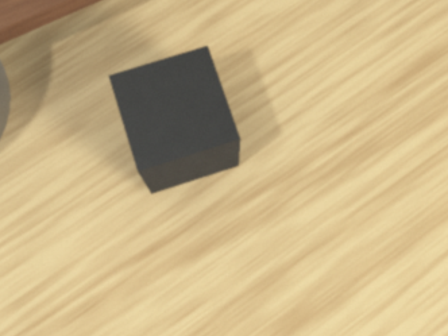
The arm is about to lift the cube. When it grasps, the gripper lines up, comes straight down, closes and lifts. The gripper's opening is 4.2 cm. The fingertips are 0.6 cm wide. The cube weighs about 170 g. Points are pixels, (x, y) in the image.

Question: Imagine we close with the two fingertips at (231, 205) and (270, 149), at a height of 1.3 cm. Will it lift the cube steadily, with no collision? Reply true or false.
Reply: false
